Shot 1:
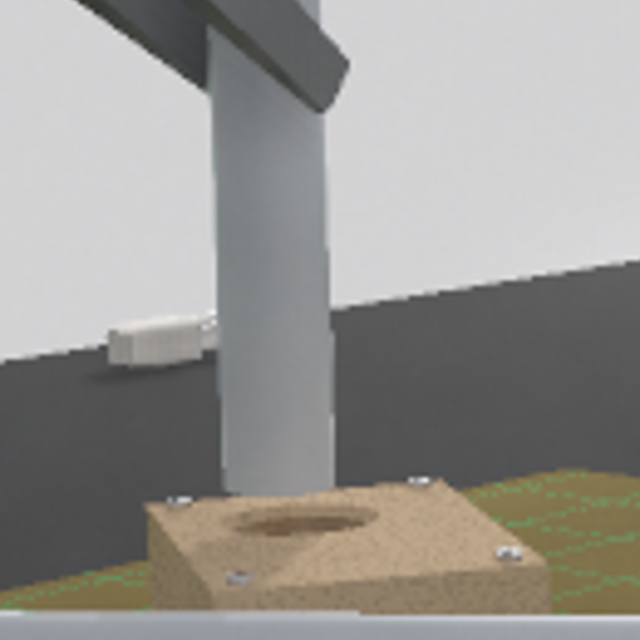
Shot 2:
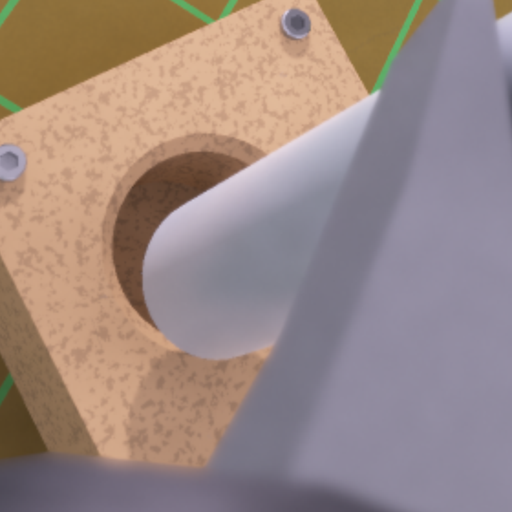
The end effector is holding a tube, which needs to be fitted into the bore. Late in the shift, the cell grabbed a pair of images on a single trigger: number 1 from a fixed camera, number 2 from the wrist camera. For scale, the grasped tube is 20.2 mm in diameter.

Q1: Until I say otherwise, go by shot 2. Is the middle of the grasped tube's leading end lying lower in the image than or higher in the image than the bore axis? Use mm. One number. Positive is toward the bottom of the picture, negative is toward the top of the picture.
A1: +4.4
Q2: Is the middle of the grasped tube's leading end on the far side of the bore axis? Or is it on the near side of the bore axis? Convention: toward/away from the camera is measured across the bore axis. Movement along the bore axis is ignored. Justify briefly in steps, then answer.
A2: Shot 2: tip at [219, 276], bore at [211, 241]
Shot 1: tip at [279, 486], bore at [299, 519]
Let g be the gap along the axis, d the offset away from shot 2's camera, and s the offset downward in shot 2
s ≈ 4.4 mm
In shot 2 it looks -1.1 mm out along the axis: 0.38 g + 0.92 d - 0.03 s = -1.1
In shot 1 it looks 6.2 mm out along the axis: 0.98 g + 0.03 d - 0.18 s = 6.2
Solving: g = 7.3 mm, d = -4.1 mm
So: near side
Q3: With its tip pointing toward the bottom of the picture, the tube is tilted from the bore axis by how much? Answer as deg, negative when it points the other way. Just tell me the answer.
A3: -2
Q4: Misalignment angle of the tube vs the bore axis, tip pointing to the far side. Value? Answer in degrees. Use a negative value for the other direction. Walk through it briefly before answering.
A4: Tip at [219, 276]
20 mm back along its center line: [283, 247]
If it were straight, that would be at [278, 244]
The difference has a component of 2.5 px to the far side
At about 8.09 px/mm, that's 2.5 / 8.09 = 0.3 mm
Its tail end leans asin(0.3 / 20) = 1° that way, so its tip points to the near side
So: -1
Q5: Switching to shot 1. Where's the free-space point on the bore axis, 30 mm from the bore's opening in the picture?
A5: [291, 356]
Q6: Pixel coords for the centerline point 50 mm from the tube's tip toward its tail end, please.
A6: [270, 210]
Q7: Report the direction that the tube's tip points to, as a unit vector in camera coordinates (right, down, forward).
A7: [0.03, 0.99, 0.15]
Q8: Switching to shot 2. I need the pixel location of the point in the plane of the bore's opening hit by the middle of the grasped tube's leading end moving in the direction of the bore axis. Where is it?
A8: [200, 286]
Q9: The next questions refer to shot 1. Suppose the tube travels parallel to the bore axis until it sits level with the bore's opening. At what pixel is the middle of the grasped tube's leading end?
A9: [281, 525]
